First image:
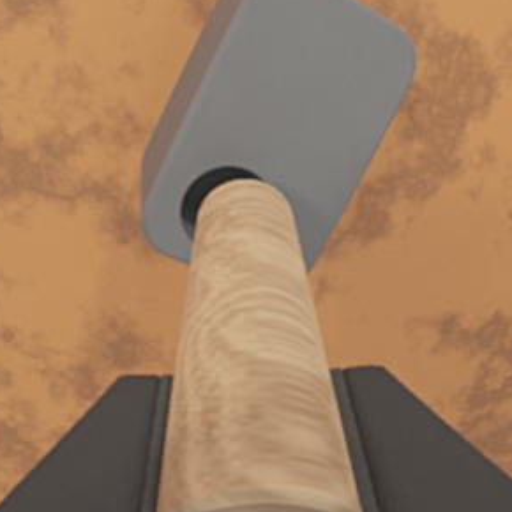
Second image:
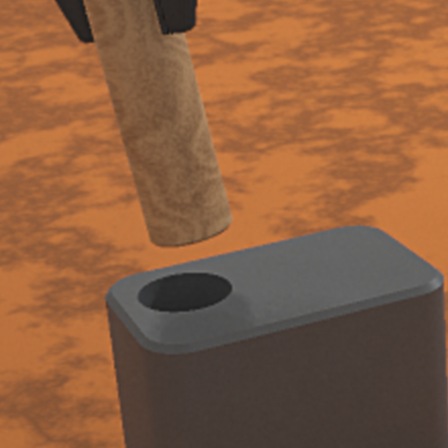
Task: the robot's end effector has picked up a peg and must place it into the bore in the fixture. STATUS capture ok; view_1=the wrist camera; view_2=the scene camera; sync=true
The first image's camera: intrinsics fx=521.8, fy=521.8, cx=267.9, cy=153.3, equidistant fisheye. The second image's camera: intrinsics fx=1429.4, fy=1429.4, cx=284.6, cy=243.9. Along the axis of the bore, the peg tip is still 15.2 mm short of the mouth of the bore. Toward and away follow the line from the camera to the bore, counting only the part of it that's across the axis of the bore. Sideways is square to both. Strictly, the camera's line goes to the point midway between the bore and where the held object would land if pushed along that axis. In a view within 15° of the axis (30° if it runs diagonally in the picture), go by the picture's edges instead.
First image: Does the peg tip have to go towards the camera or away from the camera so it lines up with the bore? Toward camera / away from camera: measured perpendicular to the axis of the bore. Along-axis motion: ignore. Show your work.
The first image: tip at x=245, y=222, bore at x=227, y=211
The second image: tip at x=192, y=233, bore at x=184, y=291
Let g be the gap along the axis, d the offset away from the first image's camera, and s the offset to the right in the first image
s ≈ 2.8 mm
In the first image it looks 3.8 mm out along the axis: 0.4 g + 0.92 d - 0.02 s = 3.8
In the second image it looks 14.2 mm out along the axis: 0.92 g - 0.37 d - 0.17 s = 14.2
Solving: g = 15.0 mm, d = -2.3 mm
Answer: Away

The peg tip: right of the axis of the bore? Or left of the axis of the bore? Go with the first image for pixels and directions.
Right

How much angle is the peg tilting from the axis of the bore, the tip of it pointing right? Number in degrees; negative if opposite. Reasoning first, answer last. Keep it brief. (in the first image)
Tip at x=245, y=222
50 mm back along its center line: x=251, y=373
If it were straight, that would be at x=312, y=357
The difference has a component of 62.3 px left
At about 7.12 px/mm, that's 62.3 / 7.12 = 8.8 mm
Its back end leans asin(8.8 / 50) = 10° that way, so its tip points right
Answer: 10
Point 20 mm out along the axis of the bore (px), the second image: x=176, y=218
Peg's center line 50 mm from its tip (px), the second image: x=140, y=38
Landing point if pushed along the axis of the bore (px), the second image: x=198, y=288
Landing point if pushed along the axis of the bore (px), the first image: x=234, y=199

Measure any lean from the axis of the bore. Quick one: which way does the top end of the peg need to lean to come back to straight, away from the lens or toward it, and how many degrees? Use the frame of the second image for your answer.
Toward the lens, 6°
